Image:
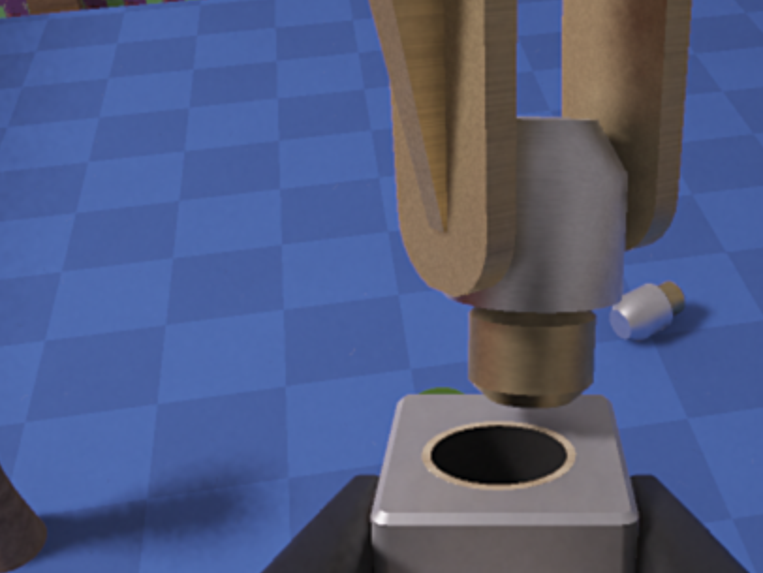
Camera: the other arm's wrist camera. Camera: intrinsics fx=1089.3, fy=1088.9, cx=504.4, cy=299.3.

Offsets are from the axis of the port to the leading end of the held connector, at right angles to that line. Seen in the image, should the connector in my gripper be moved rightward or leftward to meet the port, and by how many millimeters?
Leftward, 4.1 mm

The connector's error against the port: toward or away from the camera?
Away

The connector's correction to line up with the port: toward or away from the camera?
Toward

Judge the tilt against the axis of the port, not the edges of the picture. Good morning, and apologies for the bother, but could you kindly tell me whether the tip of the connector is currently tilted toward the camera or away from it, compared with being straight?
Toward

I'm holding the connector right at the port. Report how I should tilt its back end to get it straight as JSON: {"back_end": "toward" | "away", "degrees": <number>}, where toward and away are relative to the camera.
{"back_end": "toward", "degrees": 7.3}
